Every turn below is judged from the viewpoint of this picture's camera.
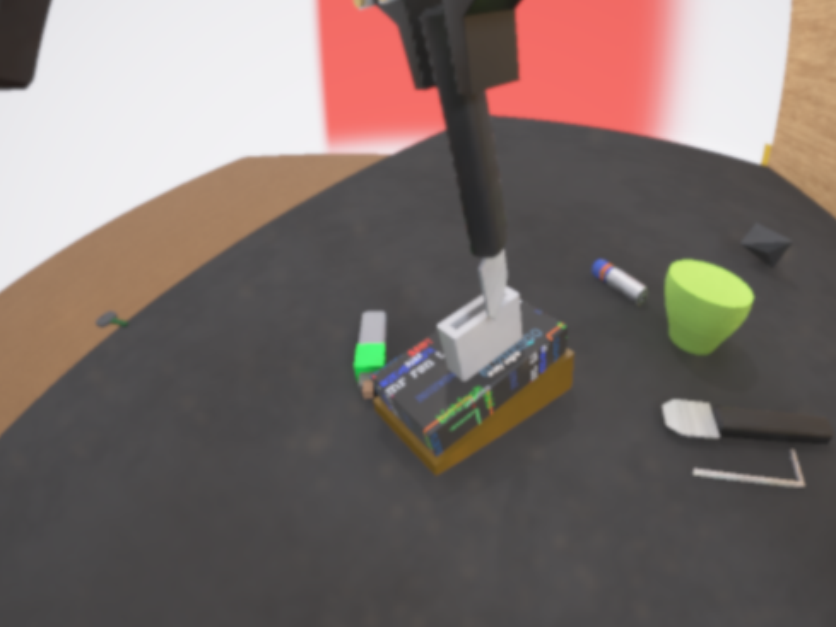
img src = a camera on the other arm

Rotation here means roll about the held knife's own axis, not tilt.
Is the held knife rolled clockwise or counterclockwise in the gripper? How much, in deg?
Counterclockwise, 30°
